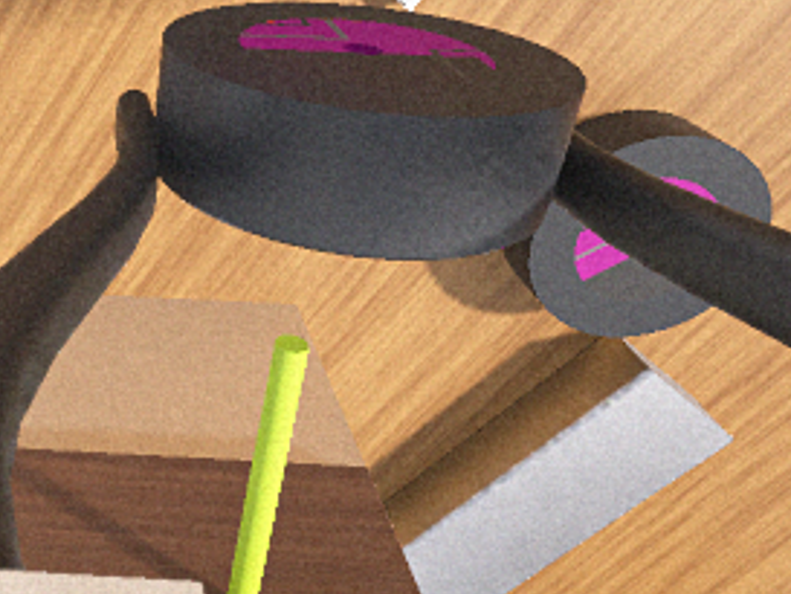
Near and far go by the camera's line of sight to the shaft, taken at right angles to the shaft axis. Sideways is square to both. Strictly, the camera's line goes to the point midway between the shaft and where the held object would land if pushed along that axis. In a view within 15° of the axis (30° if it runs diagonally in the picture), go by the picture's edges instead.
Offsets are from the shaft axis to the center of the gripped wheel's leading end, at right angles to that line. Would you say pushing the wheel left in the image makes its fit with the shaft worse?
No
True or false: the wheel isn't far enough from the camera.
False
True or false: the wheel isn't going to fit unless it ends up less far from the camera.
True
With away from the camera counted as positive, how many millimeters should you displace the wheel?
-13.9 mm
